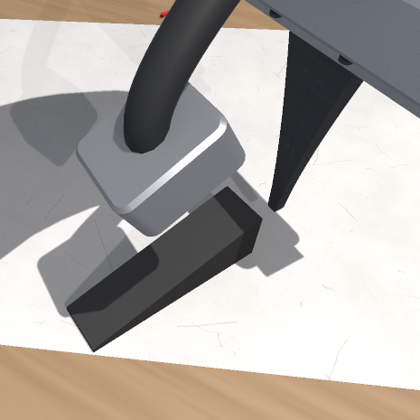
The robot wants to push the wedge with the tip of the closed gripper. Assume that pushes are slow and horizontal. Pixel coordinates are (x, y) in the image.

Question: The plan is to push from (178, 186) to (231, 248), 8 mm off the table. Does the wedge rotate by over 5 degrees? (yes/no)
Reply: yes
